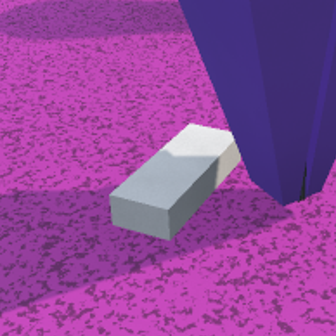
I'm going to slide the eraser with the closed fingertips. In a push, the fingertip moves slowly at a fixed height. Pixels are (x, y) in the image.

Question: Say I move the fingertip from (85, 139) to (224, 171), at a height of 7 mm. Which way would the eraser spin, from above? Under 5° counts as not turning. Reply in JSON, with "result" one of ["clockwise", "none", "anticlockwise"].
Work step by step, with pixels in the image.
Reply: In the image, it goes mostly right.
The center of mass is at (181, 175).
The push's line passes above the center of mass.
Pushing right, above the center of mass, turns it clockwise.
Answer: {"result": "clockwise"}
